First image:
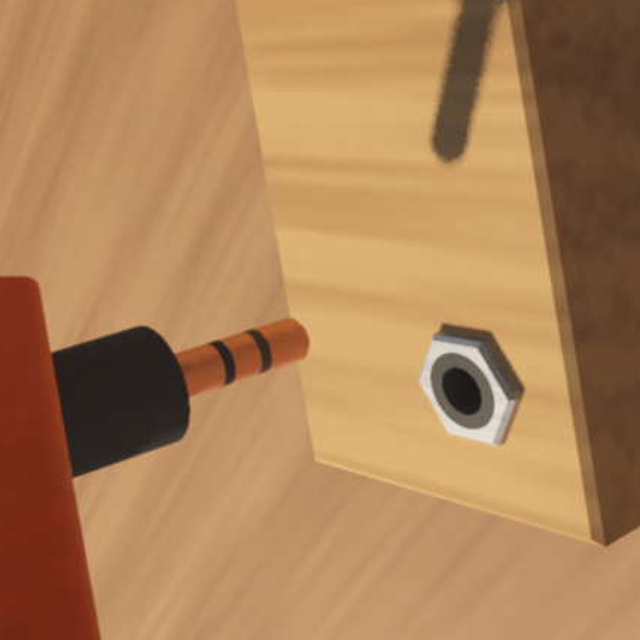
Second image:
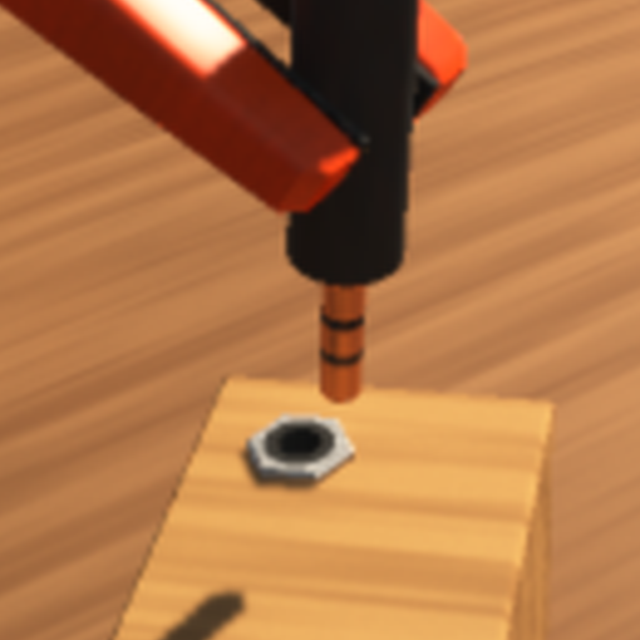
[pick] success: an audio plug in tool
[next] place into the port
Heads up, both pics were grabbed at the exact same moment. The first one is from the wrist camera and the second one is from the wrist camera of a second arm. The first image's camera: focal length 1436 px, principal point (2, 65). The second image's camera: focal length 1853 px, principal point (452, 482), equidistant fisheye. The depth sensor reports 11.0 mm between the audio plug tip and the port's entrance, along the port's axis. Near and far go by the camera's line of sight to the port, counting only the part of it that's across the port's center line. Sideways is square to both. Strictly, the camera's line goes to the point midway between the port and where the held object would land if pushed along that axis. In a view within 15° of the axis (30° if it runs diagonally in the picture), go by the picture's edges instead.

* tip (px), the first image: (299, 337)
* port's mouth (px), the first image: (462, 390)
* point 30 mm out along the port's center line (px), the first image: (180, 524)
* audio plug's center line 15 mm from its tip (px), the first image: (144, 387)
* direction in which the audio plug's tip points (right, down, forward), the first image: [0.88, -0.18, 0.44]
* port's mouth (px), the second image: (299, 442)
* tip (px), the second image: (340, 394)
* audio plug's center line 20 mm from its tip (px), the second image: (348, 187)
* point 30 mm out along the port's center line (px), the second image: (275, 145)
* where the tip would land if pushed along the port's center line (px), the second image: (347, 498)
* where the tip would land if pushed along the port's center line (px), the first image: (394, 298)

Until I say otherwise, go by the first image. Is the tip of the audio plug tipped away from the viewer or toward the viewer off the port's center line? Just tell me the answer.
toward

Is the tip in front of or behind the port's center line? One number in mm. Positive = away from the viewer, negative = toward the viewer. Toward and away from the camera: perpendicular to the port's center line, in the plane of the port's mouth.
2.3

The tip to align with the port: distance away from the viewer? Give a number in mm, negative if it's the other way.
-2.3

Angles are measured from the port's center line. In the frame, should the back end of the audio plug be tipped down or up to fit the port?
down

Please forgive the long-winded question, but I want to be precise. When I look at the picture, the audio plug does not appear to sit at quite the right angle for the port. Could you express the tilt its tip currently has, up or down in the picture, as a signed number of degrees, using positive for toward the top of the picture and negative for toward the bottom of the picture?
-4°
